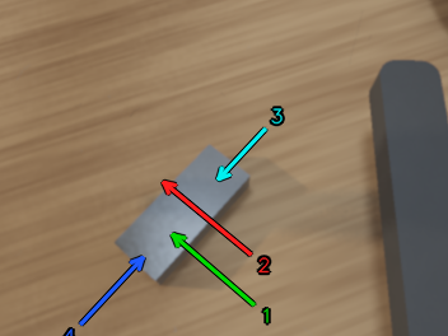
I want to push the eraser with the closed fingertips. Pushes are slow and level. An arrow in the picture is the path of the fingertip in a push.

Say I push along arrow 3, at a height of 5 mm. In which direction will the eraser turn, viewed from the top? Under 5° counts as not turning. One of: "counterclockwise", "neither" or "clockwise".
neither
